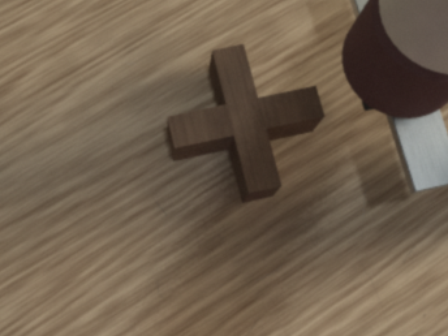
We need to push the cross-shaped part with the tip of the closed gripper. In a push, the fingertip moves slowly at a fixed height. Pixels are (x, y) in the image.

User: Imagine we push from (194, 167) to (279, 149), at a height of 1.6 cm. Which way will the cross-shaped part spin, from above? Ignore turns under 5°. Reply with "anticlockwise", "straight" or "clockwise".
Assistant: anticlockwise
